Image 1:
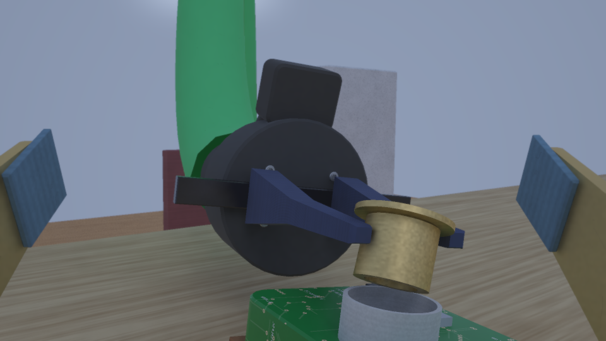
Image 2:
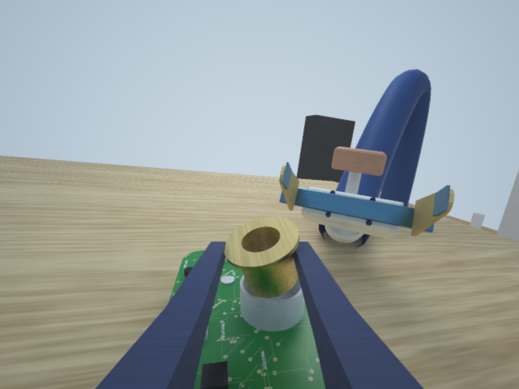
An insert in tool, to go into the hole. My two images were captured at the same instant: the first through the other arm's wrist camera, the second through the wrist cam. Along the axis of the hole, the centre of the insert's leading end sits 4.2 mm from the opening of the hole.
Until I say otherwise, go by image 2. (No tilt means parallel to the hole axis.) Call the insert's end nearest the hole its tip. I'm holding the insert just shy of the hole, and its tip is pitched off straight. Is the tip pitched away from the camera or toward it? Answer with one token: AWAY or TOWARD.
AWAY

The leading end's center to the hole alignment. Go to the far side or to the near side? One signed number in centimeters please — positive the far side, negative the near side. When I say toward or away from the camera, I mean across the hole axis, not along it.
0.20

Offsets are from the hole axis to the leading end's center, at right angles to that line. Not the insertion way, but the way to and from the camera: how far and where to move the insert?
2.0 mm farther from the camera

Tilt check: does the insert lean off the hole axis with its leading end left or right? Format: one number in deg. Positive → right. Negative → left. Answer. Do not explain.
13

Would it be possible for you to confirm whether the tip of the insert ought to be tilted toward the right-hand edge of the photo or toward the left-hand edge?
It ought to be tilted toward the left-hand edge.
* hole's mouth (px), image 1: [391, 298]
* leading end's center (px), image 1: [390, 284]
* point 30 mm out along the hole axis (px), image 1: [403, 204]
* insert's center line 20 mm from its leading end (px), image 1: [402, 224]
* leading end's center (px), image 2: [272, 276]
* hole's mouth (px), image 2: [271, 281]
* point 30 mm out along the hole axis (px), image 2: [272, 223]
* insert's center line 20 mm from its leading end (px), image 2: [262, 243]
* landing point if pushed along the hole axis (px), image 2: [272, 284]
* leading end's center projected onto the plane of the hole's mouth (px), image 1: [388, 297]

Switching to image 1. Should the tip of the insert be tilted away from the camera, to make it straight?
Yes

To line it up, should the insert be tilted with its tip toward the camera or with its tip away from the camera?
Tilt it 19° with its tip away from the camera.

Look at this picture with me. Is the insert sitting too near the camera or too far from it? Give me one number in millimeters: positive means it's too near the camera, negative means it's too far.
-1.7 mm

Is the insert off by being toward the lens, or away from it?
Away from the lens, 1.7 mm.
